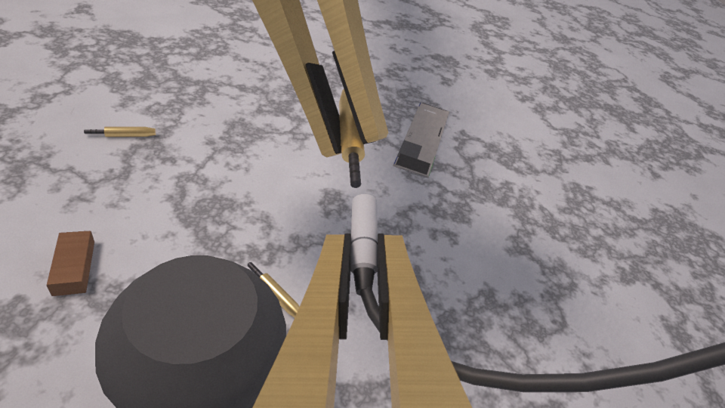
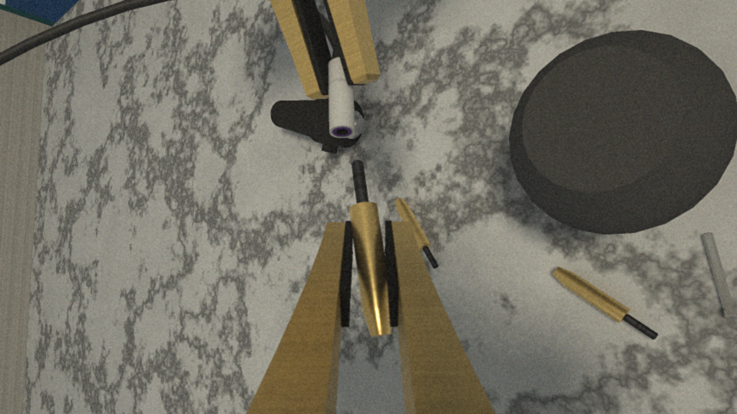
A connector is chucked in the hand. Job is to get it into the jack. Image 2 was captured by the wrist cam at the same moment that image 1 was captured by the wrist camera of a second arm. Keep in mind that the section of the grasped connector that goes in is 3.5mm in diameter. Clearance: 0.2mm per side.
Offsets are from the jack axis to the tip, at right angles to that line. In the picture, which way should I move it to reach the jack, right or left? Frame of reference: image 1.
right
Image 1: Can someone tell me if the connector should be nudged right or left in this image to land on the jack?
It should be nudged right.
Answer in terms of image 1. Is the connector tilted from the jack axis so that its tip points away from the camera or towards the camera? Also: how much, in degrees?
towards, 2.7 deg
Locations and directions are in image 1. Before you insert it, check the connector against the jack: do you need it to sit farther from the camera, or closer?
Closer
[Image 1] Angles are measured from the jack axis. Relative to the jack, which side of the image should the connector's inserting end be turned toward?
Left
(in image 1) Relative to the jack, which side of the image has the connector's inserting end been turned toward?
Right
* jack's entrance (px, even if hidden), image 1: (364, 201)
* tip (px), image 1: (355, 185)
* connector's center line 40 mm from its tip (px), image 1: (349, 106)
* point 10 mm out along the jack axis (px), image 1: (364, 176)
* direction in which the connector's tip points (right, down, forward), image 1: [0.07, 0.77, -0.64]
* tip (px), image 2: (357, 161)
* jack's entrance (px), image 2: (342, 132)
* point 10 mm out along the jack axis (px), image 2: (342, 163)
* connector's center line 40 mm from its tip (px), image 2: (376, 300)
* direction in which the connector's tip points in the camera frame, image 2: [-0.13, -0.93, 0.33]
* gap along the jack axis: 0.9 cm
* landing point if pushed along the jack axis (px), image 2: (356, 133)
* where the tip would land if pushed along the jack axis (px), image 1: (355, 208)
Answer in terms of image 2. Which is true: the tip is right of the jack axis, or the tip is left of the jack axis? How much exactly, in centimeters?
right, 0.4 cm
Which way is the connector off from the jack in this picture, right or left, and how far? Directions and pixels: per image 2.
Right, 4 mm
